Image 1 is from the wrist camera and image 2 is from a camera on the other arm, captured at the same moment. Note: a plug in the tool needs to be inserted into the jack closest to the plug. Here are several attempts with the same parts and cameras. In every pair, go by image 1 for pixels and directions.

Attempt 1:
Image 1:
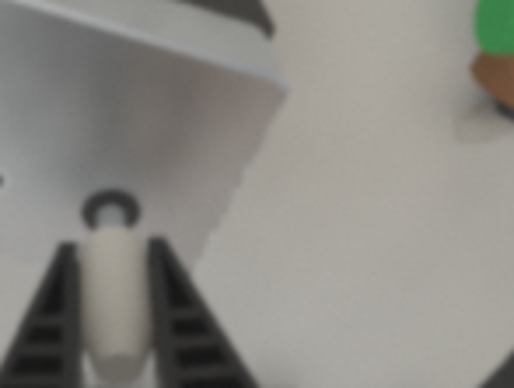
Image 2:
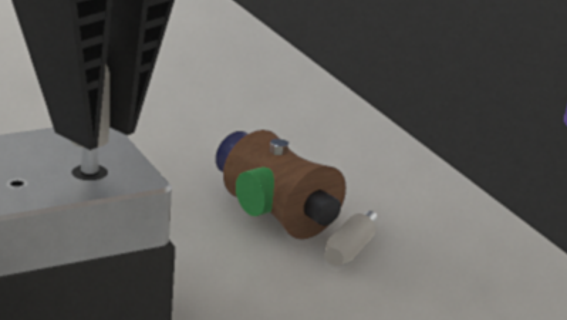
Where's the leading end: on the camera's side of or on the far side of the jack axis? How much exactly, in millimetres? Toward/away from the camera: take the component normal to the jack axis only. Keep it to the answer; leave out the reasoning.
0.0 mm
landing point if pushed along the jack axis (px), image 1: [110, 212]
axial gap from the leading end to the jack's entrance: 0.2 mm

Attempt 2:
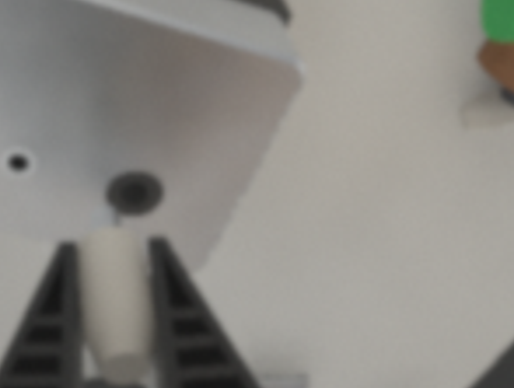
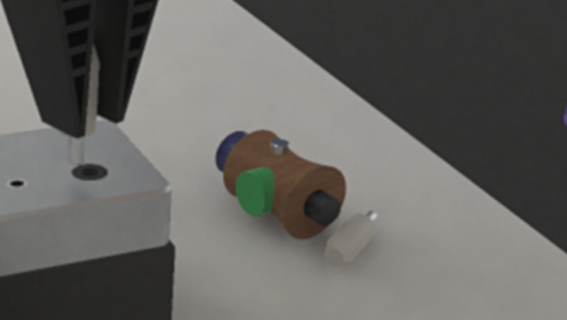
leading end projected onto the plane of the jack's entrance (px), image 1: [103, 196]
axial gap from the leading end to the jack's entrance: 5.4 mm

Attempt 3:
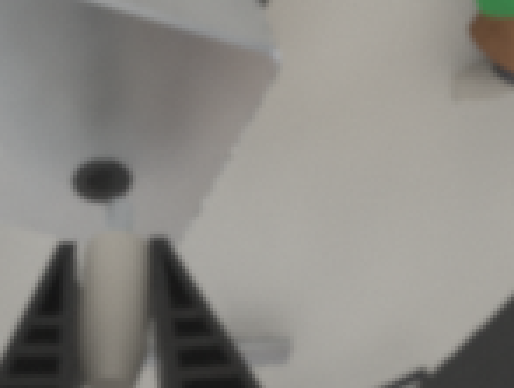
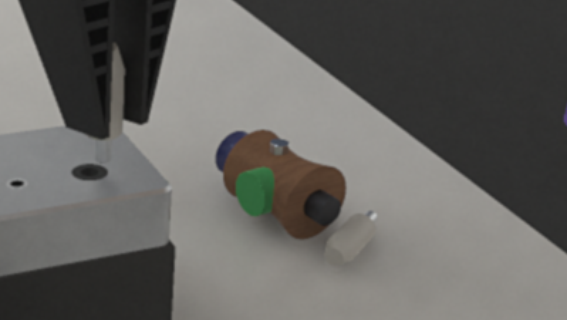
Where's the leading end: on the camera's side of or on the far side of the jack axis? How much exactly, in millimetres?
far side, 2.5 mm
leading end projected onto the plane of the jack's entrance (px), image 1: [119, 190]
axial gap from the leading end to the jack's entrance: 4.0 mm

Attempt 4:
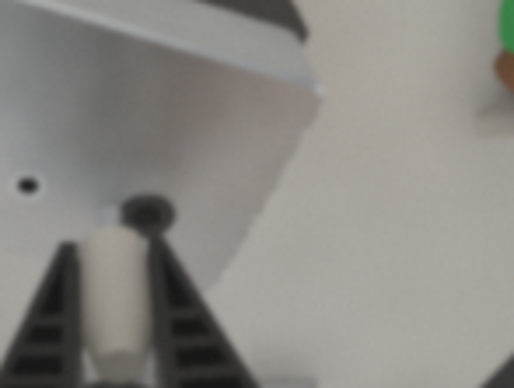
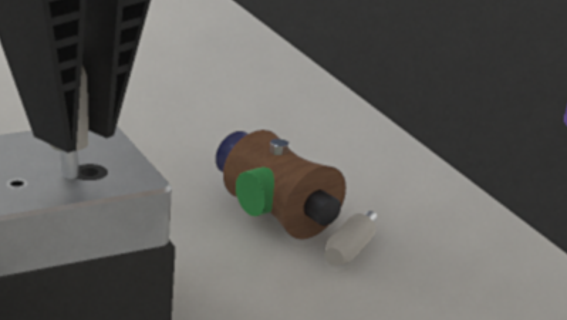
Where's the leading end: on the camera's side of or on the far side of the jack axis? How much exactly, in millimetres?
camera's side, 1.4 mm
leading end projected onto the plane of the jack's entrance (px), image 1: [109, 213]
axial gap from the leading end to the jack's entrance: 0.3 mm

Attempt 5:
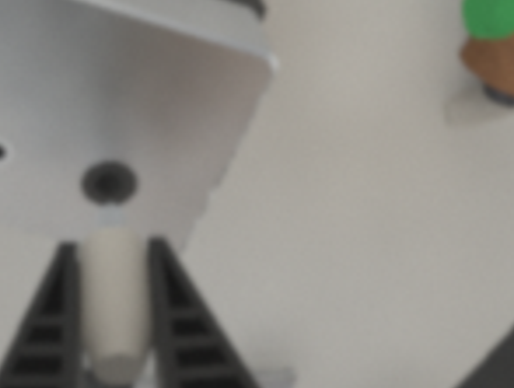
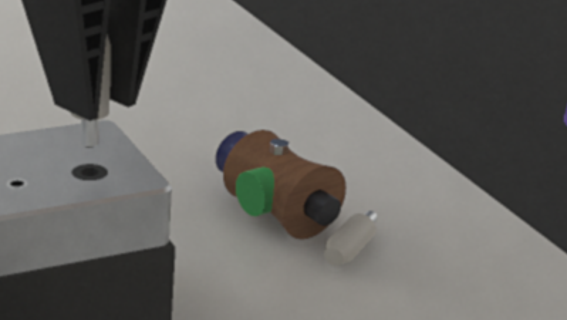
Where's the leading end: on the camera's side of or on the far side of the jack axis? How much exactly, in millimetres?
0.0 mm
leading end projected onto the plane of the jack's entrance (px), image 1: [109, 184]
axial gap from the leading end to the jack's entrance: 9.3 mm
